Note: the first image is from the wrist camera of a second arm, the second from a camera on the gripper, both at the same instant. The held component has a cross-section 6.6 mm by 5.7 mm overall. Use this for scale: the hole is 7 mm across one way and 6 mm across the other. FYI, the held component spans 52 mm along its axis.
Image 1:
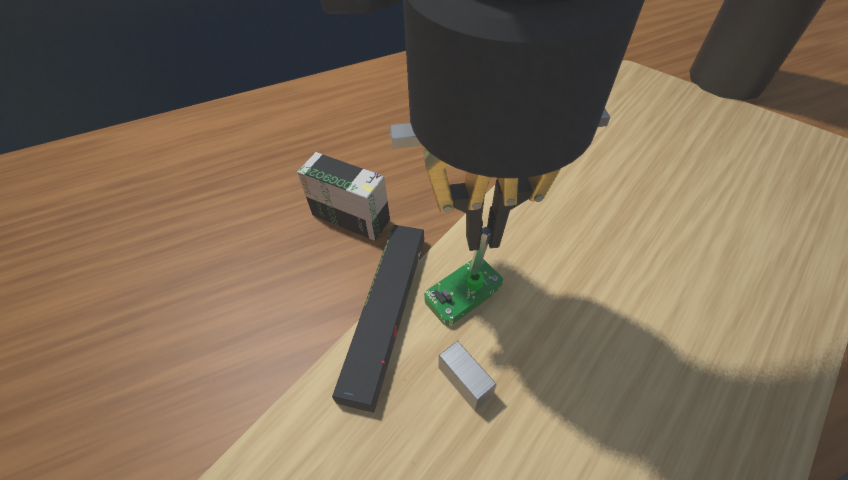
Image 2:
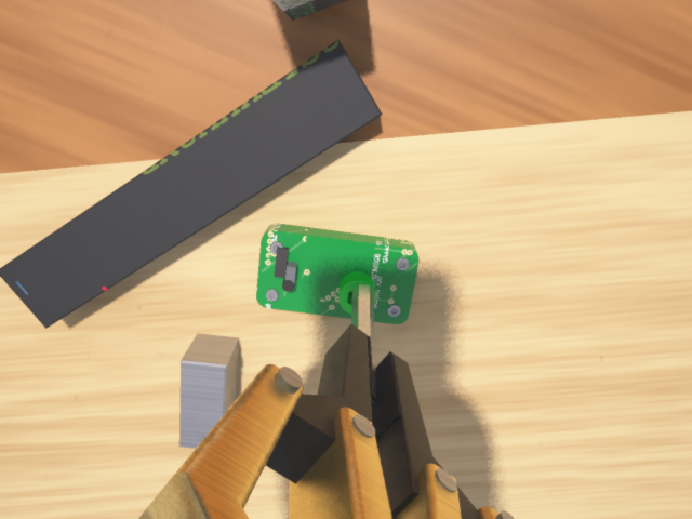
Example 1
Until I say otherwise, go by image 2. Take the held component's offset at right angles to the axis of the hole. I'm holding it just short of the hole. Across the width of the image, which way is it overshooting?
To the right.

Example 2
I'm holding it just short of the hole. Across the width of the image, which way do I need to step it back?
To the left.

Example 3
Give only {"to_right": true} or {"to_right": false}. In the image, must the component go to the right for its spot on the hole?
{"to_right": false}

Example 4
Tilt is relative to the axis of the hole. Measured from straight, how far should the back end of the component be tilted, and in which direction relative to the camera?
7°, toward the camera

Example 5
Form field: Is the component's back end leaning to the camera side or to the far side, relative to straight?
The back end leans 7° to the far side.

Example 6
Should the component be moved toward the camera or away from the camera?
away from the camera

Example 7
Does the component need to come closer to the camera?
No.

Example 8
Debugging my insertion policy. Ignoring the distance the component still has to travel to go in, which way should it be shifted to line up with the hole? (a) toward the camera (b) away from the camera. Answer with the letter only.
b
